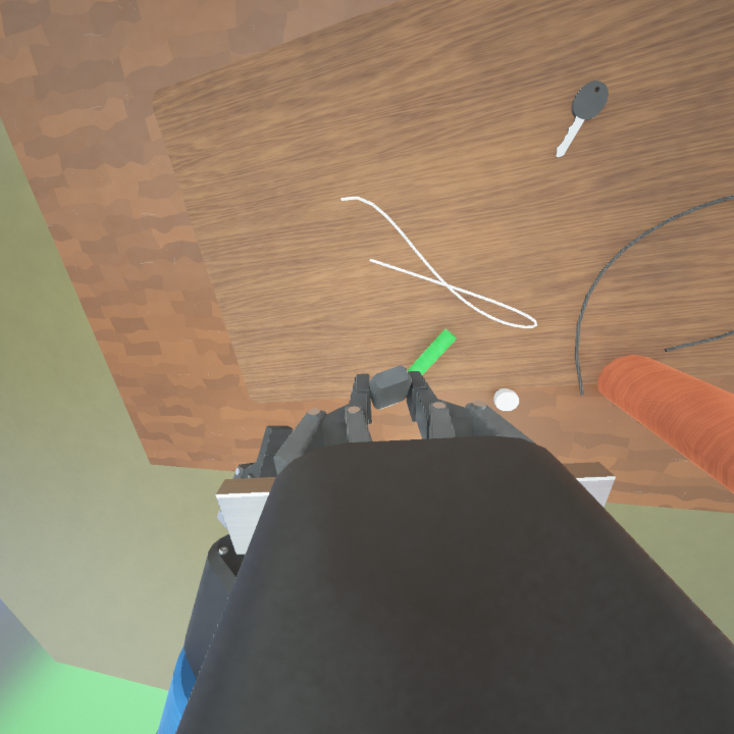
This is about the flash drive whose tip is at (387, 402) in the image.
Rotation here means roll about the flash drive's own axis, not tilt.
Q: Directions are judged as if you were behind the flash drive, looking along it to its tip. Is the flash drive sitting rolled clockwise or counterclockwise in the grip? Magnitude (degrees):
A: Counterclockwise, 17°

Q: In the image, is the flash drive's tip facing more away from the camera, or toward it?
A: Away

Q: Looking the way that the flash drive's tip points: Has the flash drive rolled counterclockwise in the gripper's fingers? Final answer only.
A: Yes

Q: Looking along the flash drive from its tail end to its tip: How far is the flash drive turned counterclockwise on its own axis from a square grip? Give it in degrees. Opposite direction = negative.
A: +17
